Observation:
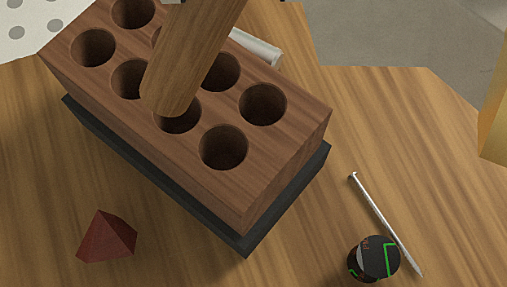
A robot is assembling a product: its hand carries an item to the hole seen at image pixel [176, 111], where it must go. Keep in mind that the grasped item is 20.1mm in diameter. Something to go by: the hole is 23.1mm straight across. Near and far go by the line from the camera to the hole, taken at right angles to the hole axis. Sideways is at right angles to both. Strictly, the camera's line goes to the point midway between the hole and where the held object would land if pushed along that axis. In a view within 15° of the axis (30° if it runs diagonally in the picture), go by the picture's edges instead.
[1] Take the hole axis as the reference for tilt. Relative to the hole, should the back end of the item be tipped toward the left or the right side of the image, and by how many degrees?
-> Toward the left side, 29 degrees
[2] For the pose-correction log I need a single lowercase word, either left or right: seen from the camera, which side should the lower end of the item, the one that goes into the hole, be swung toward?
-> right
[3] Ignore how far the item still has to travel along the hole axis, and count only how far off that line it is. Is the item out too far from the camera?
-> No
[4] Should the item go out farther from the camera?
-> Yes
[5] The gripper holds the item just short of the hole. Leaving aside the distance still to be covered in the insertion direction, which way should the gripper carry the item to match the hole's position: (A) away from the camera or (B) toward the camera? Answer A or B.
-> A
